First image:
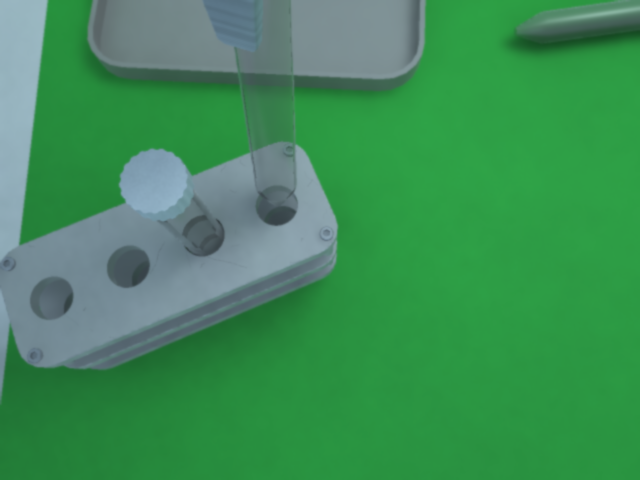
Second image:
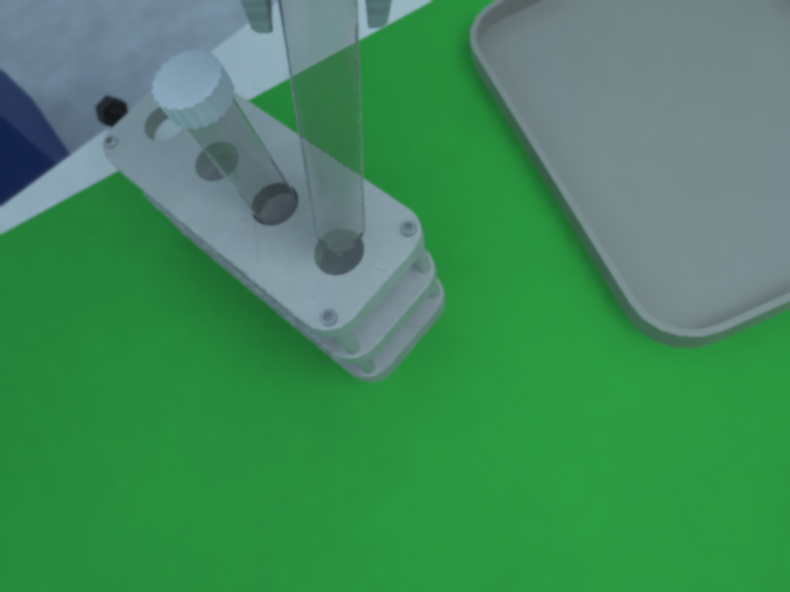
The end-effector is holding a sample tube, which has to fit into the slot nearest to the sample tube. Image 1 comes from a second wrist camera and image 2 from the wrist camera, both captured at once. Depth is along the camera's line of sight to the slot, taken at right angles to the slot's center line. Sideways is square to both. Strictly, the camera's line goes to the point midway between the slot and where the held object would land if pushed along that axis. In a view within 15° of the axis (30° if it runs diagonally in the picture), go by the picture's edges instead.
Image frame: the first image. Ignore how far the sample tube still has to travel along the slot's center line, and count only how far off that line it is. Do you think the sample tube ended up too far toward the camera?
No
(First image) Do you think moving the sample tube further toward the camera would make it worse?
No
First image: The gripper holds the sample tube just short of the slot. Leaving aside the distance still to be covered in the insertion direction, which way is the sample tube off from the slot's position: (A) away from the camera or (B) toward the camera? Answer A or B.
A
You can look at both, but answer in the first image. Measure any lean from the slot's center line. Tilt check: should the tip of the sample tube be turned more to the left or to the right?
right
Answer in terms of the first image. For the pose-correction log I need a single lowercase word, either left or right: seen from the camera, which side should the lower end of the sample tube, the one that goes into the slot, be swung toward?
right
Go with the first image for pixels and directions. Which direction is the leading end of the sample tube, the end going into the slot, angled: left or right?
left
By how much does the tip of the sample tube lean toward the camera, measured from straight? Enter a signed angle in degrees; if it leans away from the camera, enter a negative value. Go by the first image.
11.9°
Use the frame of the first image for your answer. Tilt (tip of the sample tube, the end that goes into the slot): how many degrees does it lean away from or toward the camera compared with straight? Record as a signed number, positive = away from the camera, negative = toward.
-11.9°
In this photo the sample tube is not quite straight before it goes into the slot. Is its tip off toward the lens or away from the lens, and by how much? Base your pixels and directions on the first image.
Toward the lens, 11.9°
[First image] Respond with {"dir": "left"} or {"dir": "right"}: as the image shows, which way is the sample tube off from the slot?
{"dir": "right"}
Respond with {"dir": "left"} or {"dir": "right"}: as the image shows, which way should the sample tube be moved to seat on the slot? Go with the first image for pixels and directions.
{"dir": "left"}
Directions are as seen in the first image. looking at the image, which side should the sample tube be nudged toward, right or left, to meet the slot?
left
